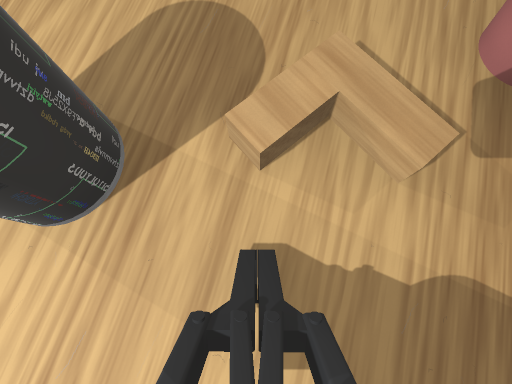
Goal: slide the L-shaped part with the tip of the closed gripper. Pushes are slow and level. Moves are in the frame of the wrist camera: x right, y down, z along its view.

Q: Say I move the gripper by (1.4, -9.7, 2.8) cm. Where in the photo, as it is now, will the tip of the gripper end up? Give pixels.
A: (280, 86)

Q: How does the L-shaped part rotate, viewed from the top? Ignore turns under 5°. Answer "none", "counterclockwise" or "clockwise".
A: clockwise

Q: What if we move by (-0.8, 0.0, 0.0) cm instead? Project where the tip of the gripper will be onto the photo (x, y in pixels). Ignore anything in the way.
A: (241, 258)

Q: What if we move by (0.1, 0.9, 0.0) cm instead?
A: (258, 276)
